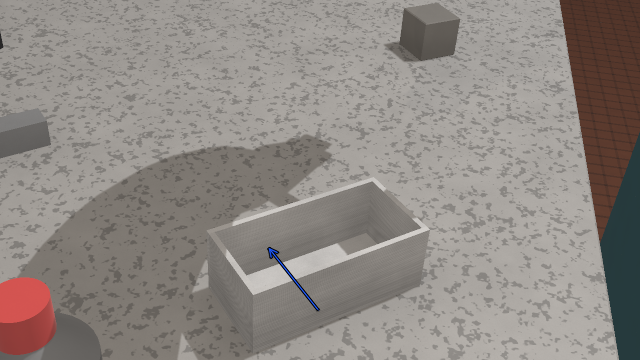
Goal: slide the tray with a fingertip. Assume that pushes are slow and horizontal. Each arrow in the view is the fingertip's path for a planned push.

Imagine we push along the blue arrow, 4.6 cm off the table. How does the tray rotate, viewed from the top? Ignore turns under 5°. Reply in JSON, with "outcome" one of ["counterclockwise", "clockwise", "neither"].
{"outcome": "clockwise"}
